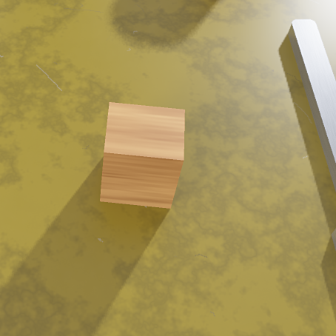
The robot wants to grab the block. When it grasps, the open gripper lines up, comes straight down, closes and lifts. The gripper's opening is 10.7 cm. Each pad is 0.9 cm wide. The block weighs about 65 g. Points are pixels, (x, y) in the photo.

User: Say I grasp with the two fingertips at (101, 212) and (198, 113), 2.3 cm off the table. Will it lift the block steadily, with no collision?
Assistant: Yes.
